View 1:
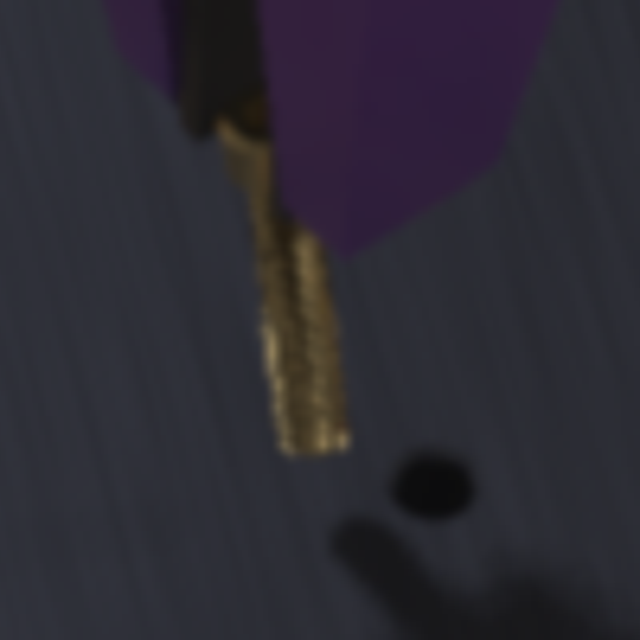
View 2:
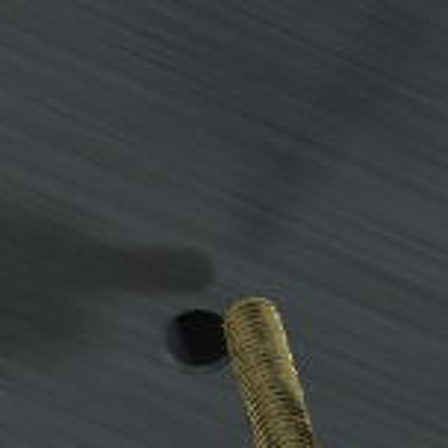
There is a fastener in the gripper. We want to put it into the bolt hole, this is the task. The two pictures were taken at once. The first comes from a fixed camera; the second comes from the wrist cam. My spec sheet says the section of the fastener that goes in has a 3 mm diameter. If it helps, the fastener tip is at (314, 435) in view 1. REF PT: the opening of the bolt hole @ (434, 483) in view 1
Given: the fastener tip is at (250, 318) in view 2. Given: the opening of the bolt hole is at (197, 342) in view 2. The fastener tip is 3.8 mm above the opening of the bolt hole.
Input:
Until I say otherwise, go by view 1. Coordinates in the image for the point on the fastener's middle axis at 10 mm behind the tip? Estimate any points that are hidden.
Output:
(292, 259)
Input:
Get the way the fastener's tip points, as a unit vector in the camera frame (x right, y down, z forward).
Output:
[0.09, 0.72, 0.69]
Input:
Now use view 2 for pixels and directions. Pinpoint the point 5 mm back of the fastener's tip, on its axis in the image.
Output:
(267, 379)
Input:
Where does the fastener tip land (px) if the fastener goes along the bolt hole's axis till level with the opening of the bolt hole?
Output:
(252, 274)
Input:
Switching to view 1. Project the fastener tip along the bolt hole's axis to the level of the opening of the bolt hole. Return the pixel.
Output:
(313, 491)
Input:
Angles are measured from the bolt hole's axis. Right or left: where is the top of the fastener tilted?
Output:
left
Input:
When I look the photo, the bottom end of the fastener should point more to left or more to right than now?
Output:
left
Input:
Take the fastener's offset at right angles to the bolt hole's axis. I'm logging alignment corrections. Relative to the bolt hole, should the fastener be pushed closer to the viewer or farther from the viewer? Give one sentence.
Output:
It should be pushed farther from the viewer.
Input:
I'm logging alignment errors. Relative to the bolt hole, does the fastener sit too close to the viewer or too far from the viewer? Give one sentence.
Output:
It sits too close to the viewer.
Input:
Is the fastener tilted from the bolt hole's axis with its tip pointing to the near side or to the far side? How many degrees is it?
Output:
Near side, 9°
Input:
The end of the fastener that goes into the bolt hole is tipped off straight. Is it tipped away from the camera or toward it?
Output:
toward
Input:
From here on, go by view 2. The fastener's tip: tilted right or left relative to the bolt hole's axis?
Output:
Left
